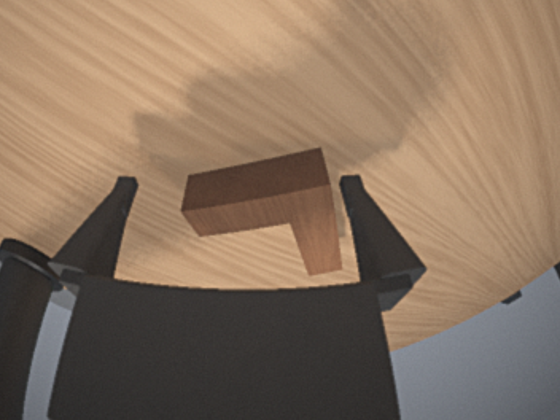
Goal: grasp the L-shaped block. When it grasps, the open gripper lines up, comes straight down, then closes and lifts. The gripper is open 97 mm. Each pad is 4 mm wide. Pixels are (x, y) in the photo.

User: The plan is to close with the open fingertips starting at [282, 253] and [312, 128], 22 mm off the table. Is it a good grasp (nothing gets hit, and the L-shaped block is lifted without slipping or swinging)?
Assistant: Yes
